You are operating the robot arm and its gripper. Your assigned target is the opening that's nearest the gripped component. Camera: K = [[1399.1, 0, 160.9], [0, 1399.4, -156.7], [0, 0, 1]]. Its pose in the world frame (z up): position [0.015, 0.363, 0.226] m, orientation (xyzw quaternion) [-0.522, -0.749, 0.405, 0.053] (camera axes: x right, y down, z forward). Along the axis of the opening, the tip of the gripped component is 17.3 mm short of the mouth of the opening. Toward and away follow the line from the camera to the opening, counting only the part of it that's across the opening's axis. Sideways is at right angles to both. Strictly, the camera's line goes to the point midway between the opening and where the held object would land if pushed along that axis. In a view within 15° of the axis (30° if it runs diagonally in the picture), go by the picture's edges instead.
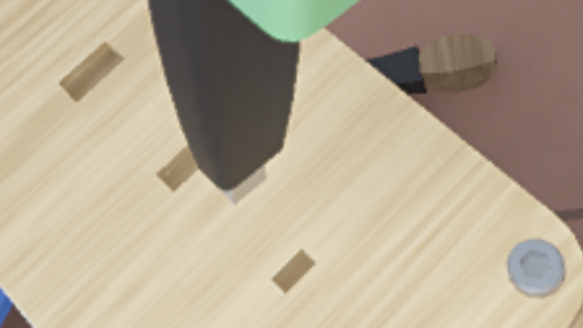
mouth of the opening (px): (293,270)
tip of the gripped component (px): (243,186)
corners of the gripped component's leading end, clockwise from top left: (220,192), (252,166), (266,179), (234,206)
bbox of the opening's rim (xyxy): [270, 248, 317, 293]
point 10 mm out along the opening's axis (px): (272,230)
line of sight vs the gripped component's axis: 32°
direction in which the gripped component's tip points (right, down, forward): [0.09, 0.71, 0.70]
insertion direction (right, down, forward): [0.28, 0.61, 0.74]
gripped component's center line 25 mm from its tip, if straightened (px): (169,49)
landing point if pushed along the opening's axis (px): (283,260)
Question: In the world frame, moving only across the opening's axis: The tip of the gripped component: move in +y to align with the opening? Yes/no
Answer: yes
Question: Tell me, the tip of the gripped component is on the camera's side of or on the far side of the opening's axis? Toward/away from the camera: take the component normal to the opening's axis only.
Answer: far side
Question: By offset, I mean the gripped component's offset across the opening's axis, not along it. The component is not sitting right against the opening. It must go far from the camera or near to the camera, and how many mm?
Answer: Near to the camera, by 1.5 mm.
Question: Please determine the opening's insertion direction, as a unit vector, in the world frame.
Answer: [-0.04, -0.10, -0.99]
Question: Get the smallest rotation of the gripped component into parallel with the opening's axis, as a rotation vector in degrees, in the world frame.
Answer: [7, 10, -1]
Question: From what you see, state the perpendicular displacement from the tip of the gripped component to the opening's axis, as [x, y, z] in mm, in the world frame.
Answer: [0.6, 1.5, -0.2]
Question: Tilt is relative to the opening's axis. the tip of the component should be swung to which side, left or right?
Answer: right
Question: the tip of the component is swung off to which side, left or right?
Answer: left
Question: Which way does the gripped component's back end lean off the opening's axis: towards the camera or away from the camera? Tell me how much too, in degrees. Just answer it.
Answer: away, 1°
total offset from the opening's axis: 1.6 mm
